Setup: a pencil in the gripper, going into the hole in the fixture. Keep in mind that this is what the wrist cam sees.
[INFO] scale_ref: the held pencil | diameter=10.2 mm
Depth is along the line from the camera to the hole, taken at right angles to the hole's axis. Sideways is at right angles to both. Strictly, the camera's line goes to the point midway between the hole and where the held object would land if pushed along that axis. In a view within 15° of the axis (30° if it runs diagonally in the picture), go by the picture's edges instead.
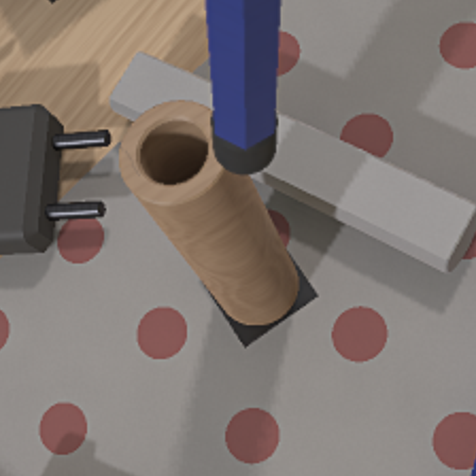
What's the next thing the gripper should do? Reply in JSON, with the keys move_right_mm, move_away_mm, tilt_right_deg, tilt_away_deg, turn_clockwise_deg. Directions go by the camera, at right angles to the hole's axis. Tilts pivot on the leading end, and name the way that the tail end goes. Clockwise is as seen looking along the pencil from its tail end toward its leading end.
{"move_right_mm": -10.6, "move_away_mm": 10.2, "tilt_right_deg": -9, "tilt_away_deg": 7, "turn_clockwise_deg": 0}
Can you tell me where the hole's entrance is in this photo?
[173, 150]
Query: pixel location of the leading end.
[244, 147]
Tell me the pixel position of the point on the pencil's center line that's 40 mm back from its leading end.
[243, 28]
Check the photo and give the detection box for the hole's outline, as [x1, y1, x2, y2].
[139, 118, 207, 183]
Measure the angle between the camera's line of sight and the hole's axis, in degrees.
29°
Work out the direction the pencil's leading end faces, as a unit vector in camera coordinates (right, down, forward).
[-0.03, 0.24, 0.97]
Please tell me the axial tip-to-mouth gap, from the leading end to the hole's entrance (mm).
7.9 mm
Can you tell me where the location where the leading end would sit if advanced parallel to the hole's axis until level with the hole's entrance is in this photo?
[253, 167]
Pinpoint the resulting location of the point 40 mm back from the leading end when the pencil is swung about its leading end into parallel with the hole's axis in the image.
[184, 21]
